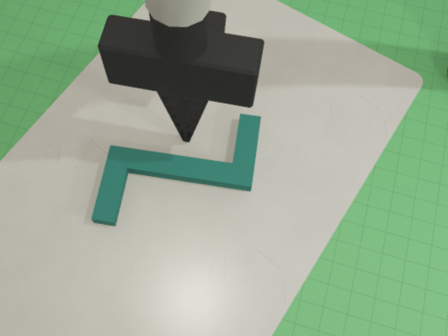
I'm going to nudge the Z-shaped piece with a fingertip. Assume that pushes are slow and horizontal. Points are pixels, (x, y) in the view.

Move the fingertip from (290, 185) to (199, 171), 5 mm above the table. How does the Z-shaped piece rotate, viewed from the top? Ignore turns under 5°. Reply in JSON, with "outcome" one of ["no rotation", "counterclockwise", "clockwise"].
{"outcome": "no rotation"}
